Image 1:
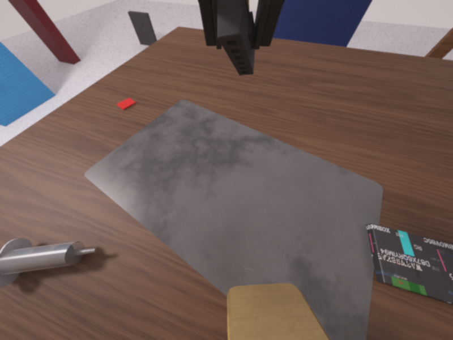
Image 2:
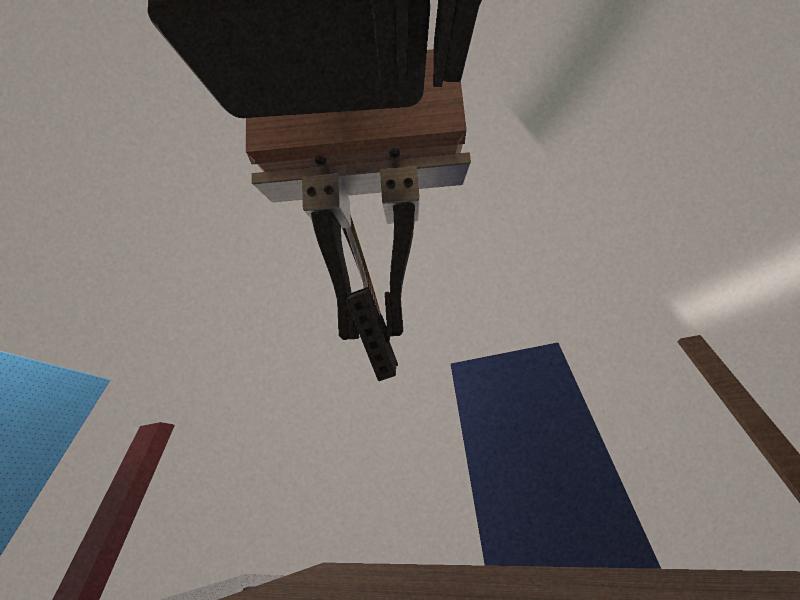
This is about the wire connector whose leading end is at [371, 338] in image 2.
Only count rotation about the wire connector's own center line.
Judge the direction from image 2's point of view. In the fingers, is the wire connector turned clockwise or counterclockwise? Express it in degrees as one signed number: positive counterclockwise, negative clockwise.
14.9
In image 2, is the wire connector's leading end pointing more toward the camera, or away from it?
toward
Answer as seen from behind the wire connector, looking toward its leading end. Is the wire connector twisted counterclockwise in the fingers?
no
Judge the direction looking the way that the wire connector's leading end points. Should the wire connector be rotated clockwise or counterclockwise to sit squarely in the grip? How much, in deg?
counterclockwise, 14.9 deg
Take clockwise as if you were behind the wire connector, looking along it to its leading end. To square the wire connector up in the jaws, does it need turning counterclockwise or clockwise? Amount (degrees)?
counterclockwise, 14.9 deg
